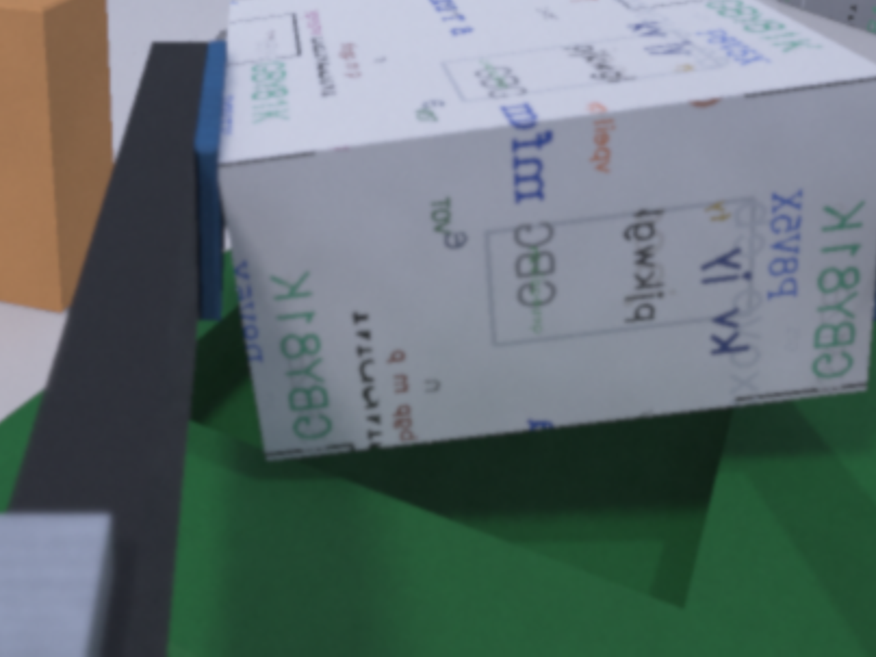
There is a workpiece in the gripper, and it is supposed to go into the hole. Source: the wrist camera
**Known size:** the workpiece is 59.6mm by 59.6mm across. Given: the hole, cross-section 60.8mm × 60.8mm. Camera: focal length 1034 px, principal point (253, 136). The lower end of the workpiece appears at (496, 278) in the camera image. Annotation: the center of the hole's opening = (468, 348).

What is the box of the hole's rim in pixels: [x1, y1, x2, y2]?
[129, 207, 758, 609]
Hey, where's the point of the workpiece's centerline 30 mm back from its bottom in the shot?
(481, 53)
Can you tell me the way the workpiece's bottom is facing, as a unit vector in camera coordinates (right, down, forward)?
[0.14, 0.92, 0.36]
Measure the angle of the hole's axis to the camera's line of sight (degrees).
58°
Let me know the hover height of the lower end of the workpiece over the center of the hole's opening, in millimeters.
8 mm
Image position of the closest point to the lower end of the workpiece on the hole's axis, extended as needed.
(474, 293)
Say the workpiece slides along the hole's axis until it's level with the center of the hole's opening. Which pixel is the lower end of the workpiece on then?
(490, 332)
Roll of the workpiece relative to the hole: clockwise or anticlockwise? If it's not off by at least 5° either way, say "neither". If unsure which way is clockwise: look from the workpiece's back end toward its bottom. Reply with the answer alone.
anticlockwise
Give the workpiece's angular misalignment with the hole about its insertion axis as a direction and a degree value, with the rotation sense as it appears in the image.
anticlockwise 30 deg
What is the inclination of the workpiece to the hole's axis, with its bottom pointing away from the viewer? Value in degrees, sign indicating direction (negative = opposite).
3
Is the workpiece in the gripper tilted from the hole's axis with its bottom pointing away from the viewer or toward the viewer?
away
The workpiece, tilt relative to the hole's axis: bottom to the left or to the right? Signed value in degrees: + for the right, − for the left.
8
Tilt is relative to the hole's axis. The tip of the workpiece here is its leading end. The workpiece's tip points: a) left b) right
b
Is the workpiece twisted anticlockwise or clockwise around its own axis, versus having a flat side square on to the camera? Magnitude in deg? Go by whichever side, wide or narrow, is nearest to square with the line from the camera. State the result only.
anticlockwise, 10°
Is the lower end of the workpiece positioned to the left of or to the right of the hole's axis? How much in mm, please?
right, 2 mm
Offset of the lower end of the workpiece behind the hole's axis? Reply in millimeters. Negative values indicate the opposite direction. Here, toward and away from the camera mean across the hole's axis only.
5
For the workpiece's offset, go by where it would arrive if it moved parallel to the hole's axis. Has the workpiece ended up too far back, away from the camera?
Yes
